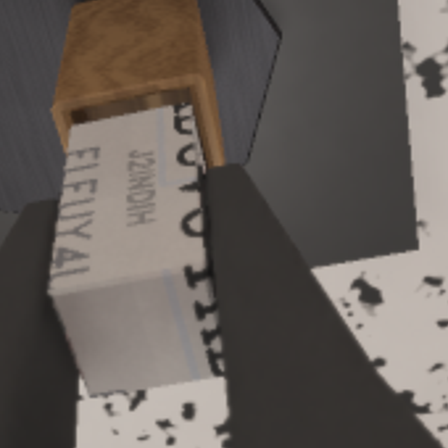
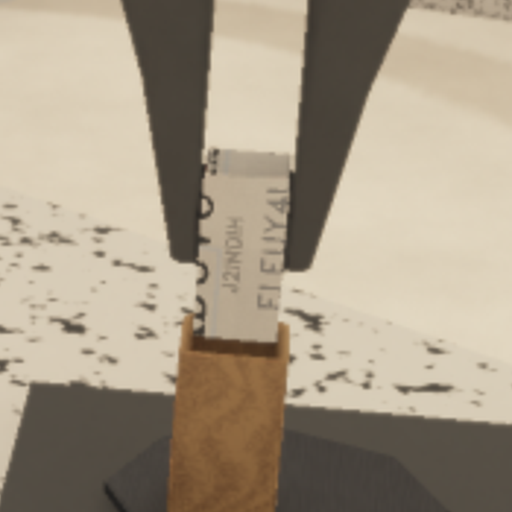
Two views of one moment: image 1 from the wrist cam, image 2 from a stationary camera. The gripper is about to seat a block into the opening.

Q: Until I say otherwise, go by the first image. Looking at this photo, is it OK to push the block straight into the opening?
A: Yes. It's lined up and straight, so push it straight in.
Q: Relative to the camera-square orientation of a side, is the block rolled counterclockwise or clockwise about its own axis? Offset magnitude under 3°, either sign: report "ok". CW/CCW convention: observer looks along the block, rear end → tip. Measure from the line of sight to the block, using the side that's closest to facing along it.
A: counterclockwise
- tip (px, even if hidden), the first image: (143, 162)
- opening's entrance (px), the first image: (143, 154)
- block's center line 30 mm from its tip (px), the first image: (143, 295)
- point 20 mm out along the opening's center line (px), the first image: (142, 232)
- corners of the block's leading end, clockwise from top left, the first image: (75, 126), (186, 103), (208, 195), (104, 215)
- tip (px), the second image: (235, 325)
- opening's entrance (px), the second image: (235, 337)
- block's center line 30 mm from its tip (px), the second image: (245, 194)
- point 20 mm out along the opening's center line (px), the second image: (242, 250)
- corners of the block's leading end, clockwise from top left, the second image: (198, 308), (275, 315), (273, 342), (194, 336)
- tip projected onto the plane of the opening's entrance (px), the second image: (234, 337)
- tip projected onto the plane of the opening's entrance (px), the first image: (143, 152)
